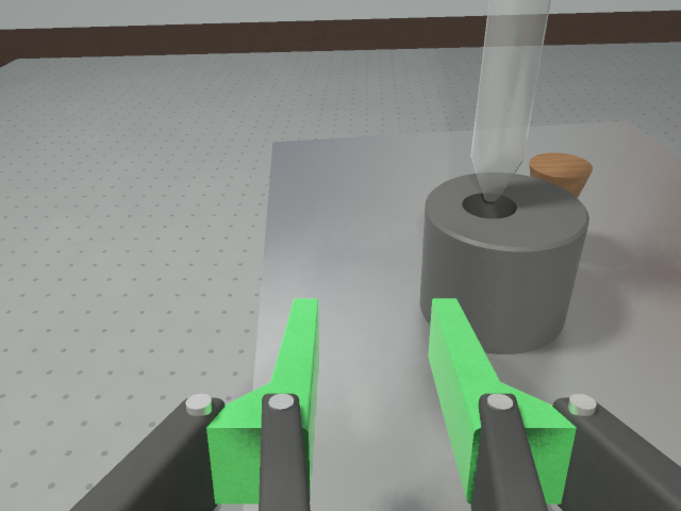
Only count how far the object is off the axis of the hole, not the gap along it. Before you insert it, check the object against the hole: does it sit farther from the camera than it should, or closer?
Farther
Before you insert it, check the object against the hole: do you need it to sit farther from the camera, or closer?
Closer
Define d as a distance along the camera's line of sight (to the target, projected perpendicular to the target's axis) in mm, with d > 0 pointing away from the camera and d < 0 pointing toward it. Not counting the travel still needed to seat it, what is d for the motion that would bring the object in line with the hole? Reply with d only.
-5.3
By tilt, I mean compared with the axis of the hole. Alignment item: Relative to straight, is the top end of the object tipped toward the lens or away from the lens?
The top end is tipped 1.9° away from the lens.
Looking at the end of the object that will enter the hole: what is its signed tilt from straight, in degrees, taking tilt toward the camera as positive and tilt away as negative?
1.9°
